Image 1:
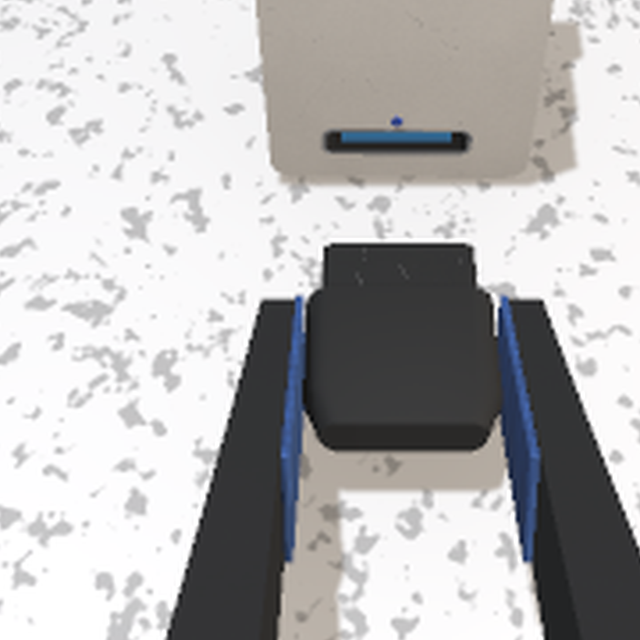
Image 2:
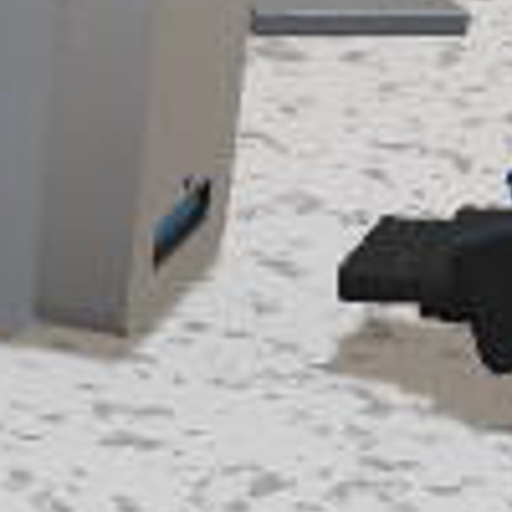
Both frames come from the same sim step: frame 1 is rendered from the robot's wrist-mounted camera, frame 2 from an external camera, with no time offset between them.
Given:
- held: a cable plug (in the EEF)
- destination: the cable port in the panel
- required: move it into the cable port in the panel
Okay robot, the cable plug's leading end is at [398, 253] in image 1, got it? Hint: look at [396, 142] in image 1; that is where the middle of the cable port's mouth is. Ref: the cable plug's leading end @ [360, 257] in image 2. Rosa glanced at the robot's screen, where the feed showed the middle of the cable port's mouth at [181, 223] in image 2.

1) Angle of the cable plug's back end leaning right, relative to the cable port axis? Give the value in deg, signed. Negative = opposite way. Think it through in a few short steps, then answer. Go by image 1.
Leading end at [398, 253]
30 mm back along its center line: [402, 408]
If it were straight, that would be at [400, 423]
The difference has a component of 2.5 px right
At about 7.01 px/mm, that's 2.5 / 7.01 = 0.4 mm
Its back end leans asin(0.4 / 30) = 1° that way, so its leading end points left
Final answer: 1
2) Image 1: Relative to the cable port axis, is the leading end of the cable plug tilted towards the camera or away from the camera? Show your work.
Leading end at [398, 253]
30 mm back along its center line: [402, 408]
If it were straight, that would be at [400, 423]
The difference has a component of 13.7 px towards the camera
At about 3.42 px/mm, that's 13.7 / 3.42 = 4.0 mm
Its back end leans asin(4.0 / 30) = 8° that way, so its leading end points away from the camera
Final answer: Away
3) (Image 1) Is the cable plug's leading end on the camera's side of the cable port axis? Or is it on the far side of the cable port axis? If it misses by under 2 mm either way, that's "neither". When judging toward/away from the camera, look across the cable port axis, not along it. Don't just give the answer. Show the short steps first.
Image 1: leading end at [398, 253], cable port at [396, 142]
Image 2: leading end at [360, 257], cable port at [181, 223]
Let g be the gap along the axis, d the offset away from image 1's camera, and s the offset to the right in image 1
s ≈ 0.1 mm
In image 1 it looks 17.6 mm out along the axis: 0.75 g + 0.66 d = 17.6
In image 2 it looks 0.1 mm across the axis (down is positive): 0.94 d - 0.35 s = 0.1
Solving: g = 23.3 mm, d = 0.1 mm
Final answer: neither
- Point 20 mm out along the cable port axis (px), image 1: [397, 236]
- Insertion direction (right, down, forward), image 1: [0.01, -0.76, 0.65]
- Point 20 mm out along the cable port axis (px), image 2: [335, 252]
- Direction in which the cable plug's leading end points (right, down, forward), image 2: [-0.98, -0.04, 0.18]
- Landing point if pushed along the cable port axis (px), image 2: [182, 224]
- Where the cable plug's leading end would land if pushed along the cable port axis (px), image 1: [397, 142]
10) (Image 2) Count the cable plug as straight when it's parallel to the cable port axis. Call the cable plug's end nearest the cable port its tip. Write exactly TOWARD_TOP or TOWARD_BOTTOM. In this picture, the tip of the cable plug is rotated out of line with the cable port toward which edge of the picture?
TOWARD_BOTTOM
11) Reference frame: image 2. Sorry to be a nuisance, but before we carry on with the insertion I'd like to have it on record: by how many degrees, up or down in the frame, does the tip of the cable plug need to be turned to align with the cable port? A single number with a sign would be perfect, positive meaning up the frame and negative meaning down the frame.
+7°
